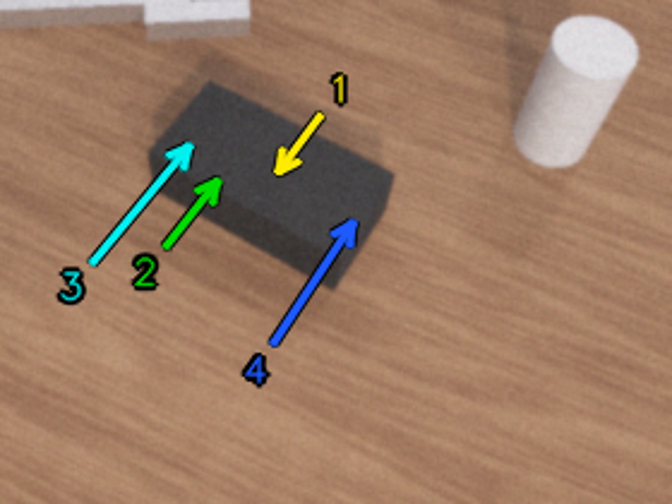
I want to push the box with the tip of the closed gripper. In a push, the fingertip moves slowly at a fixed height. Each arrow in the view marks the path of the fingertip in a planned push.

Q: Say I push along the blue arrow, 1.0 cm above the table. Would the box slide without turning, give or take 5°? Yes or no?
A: No
